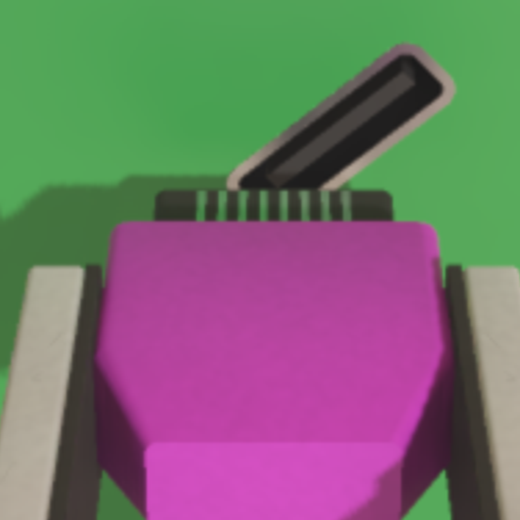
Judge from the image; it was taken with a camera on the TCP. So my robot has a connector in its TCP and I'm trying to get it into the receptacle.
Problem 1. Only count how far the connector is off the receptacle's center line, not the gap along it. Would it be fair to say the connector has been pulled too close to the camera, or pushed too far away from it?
pushed

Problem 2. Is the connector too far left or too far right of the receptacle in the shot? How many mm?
Left, 4.5 mm

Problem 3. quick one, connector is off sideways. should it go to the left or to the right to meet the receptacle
to the right

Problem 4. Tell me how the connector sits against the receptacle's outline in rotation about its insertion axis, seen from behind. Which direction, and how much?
Clockwise, 42 degrees

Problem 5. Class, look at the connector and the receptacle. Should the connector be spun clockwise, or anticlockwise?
anticlockwise
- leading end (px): (273, 213)
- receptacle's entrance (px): (339, 137)
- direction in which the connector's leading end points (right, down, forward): [0.00, -0.37, 0.93]
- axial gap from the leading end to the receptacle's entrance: 5.2 mm
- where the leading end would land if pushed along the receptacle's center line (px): (274, 170)
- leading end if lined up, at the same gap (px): (341, 179)
